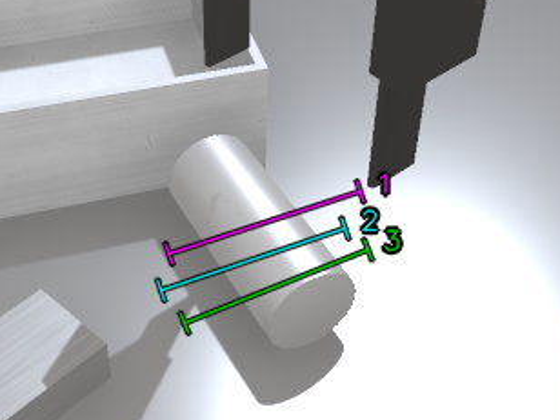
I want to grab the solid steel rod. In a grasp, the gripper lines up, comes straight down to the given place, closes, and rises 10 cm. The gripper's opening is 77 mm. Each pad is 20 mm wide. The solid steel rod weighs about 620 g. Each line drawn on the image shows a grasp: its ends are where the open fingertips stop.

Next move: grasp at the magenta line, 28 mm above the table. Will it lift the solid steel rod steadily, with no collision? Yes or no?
No
